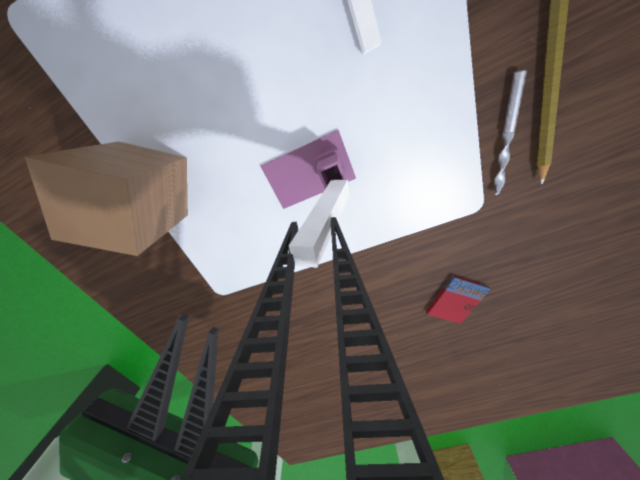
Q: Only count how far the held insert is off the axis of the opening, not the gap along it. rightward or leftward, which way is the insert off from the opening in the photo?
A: rightward
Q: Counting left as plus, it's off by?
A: -3.8 mm
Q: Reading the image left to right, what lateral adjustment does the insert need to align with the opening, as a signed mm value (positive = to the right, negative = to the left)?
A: -3.8 mm
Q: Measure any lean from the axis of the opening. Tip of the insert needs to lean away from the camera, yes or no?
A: Yes
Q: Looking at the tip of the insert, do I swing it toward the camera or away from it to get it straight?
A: Away
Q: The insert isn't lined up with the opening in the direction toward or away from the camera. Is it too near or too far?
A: Too far
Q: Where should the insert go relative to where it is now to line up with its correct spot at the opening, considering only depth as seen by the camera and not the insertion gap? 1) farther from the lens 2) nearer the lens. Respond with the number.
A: 2
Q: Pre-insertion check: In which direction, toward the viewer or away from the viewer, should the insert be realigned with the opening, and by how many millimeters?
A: Toward the viewer, 8.1 mm
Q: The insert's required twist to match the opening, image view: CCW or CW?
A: CCW
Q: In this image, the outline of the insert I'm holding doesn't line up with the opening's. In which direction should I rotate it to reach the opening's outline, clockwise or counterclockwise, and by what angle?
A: Counterclockwise, 15.9°.
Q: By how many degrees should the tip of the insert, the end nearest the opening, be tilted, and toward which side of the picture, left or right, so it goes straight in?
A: 17.1° to the left
